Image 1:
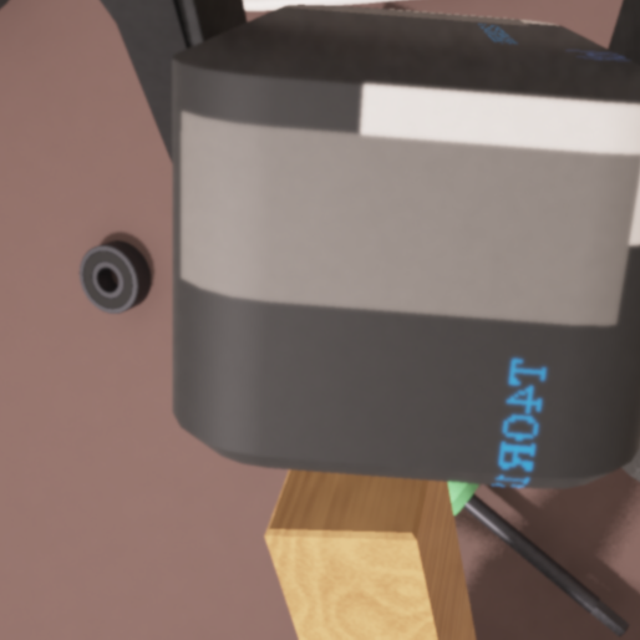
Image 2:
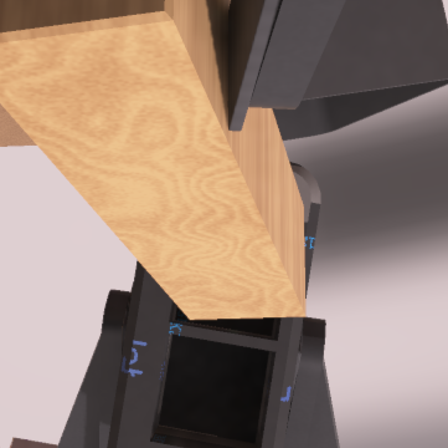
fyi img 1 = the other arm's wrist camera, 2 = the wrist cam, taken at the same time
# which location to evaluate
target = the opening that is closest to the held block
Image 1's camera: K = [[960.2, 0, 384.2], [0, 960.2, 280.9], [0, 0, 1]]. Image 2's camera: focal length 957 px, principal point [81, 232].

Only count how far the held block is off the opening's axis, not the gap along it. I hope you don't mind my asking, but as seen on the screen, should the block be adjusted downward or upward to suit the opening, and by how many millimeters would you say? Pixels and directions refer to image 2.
Downward, 2 mm
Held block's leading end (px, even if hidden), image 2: [247, 263]

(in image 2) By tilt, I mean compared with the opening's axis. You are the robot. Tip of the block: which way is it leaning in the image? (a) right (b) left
a

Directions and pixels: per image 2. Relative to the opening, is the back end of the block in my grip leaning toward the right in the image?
No
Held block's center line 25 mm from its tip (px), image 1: [387, 607]

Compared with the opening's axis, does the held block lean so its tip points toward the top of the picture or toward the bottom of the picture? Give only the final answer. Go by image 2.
Down

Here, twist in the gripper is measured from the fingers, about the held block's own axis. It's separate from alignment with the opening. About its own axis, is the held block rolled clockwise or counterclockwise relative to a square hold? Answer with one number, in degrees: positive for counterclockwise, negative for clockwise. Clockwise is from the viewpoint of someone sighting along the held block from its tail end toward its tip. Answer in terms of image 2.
0
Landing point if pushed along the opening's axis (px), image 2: [243, 269]
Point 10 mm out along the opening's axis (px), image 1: [382, 346]
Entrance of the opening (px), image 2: [231, 277]

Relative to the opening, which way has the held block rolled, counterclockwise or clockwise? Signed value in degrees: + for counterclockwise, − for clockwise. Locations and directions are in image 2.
10

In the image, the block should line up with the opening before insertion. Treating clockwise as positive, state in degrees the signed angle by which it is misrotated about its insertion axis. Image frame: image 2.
-10°
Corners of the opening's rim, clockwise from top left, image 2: [185, 215], [294, 232], [277, 341], [168, 322]
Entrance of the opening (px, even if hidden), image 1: [388, 265]
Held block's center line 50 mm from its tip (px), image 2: [175, 133]
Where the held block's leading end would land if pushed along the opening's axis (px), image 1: [370, 258]
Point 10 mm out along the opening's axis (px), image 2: [231, 276]
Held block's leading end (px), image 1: [354, 477]
